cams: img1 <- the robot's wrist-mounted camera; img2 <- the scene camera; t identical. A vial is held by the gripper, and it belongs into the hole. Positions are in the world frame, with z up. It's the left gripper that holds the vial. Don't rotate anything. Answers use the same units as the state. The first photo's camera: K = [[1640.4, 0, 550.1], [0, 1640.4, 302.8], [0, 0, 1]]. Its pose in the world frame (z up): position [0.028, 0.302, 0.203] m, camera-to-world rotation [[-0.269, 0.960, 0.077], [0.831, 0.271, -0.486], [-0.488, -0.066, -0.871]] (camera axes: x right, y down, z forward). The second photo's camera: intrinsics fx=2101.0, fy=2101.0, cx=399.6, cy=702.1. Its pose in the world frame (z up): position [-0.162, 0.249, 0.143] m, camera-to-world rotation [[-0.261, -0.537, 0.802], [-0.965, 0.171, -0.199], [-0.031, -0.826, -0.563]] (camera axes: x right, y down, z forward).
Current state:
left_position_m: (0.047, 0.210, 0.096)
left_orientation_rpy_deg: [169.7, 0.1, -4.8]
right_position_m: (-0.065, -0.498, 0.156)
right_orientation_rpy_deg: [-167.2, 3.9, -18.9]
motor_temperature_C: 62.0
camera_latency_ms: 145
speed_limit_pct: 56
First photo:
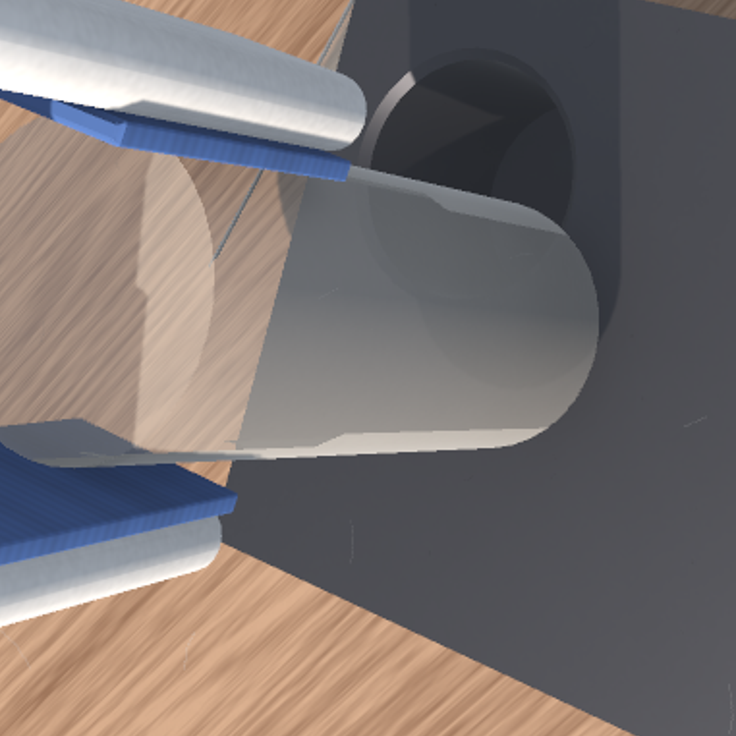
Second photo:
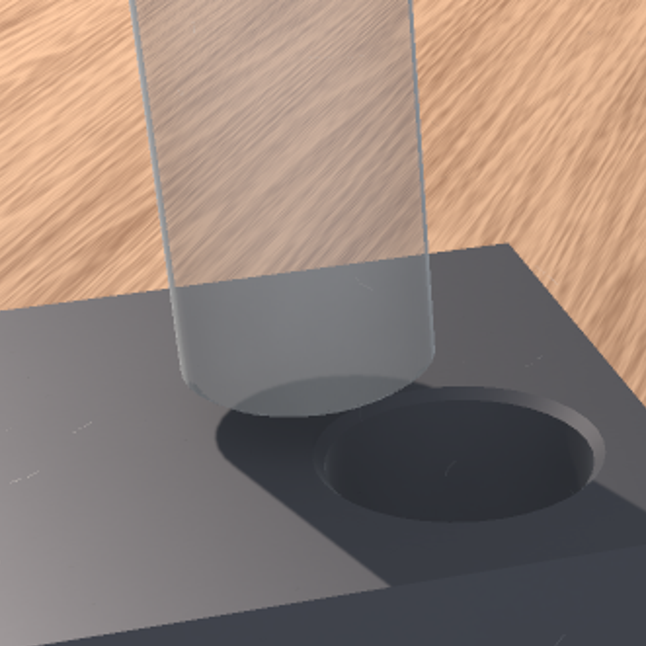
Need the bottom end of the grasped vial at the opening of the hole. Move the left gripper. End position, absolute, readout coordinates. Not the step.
(0.032, 0.197, 0.091)
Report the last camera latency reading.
145 ms
